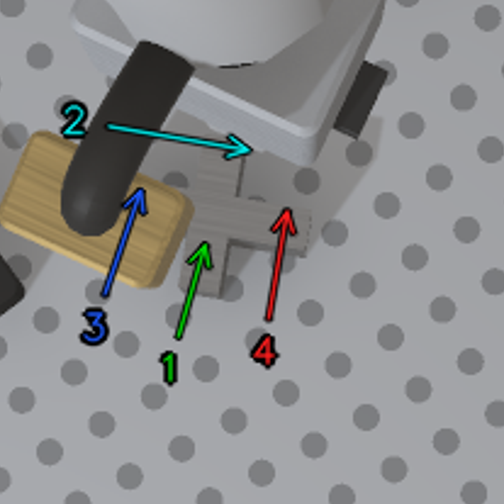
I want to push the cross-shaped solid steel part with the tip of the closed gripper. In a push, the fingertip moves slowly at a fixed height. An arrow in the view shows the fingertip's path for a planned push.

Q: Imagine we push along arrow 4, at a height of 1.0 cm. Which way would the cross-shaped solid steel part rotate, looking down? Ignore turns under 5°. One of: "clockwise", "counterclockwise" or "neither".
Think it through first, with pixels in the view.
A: The push goes from (268, 318) to (286, 212).
In the view, it goes mostly up.
The center of mass is at (213, 218).
The push's line passes right of the center of mass.
Pushing up, right of the center of mass, turns it counterclockwise.
Answer: counterclockwise
